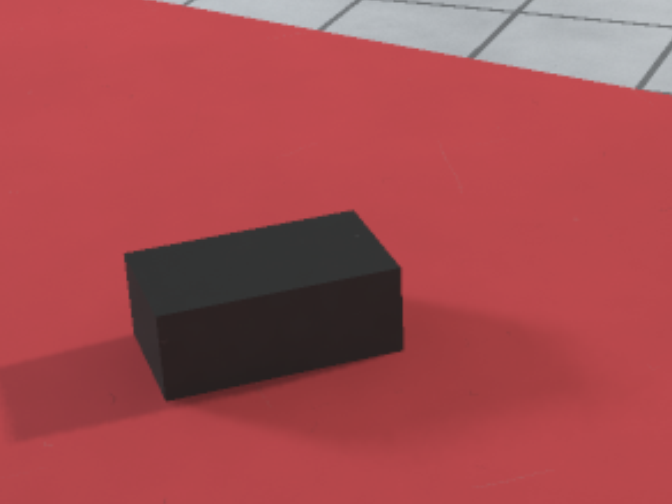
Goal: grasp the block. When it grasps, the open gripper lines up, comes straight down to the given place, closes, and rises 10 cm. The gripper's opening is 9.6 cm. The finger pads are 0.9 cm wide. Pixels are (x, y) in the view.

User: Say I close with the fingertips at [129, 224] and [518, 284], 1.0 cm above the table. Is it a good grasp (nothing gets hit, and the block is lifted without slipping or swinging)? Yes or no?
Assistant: No
